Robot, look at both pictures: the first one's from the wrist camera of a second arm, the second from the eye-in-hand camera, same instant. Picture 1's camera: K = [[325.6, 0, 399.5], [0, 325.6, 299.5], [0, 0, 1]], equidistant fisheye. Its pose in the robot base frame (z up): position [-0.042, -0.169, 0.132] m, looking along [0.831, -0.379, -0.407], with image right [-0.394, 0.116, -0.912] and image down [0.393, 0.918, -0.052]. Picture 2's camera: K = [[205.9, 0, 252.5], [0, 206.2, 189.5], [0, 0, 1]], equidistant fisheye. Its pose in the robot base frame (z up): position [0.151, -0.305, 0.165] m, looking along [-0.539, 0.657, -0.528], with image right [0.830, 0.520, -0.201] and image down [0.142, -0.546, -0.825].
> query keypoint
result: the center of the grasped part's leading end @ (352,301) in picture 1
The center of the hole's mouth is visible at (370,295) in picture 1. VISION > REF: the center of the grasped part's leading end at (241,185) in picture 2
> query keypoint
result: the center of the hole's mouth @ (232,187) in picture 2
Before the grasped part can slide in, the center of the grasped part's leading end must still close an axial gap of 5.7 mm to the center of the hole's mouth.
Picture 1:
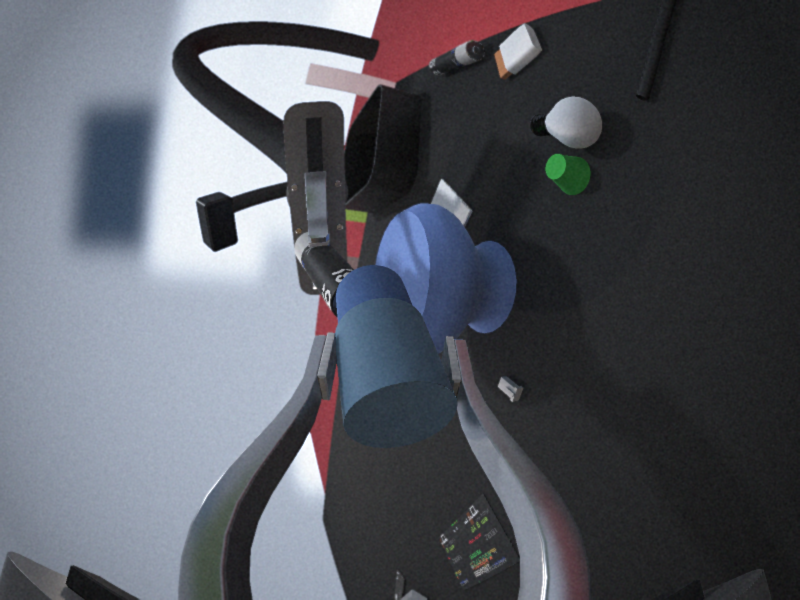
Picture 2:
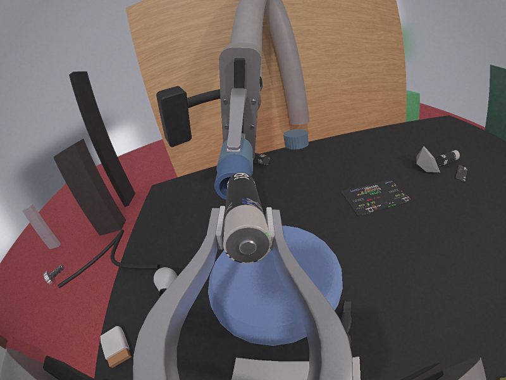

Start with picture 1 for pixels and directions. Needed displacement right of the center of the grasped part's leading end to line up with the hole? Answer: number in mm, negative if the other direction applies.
7.2
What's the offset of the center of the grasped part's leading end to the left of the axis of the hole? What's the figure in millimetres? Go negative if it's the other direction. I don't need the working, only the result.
7.2
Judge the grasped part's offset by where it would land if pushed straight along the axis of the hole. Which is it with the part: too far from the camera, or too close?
Too far from the camera, 5.2 mm.
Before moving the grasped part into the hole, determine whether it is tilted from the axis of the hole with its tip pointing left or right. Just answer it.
Right
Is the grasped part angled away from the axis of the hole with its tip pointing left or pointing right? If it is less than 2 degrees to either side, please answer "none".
Right
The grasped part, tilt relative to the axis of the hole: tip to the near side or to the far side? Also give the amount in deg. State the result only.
Near side, 1.8 degrees
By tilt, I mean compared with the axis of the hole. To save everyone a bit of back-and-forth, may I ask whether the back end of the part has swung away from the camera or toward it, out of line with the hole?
Away
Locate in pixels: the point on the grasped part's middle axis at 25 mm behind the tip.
(332,275)
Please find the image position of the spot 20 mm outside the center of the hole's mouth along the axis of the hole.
(364,268)
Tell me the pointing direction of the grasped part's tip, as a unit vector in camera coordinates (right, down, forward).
[0.49, 0.46, -0.74]
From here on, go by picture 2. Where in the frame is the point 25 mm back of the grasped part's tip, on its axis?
(242,201)
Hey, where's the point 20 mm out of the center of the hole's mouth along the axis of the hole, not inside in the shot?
(230,207)
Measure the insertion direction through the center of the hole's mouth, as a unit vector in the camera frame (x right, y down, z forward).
[-0.01, -0.62, 0.78]
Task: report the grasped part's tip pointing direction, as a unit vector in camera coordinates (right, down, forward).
[-0.09, -0.37, 0.93]
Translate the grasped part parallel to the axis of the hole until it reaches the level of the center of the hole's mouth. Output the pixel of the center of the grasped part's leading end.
(241,180)
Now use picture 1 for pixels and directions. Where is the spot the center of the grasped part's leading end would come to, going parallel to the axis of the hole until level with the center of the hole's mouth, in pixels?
(354,309)
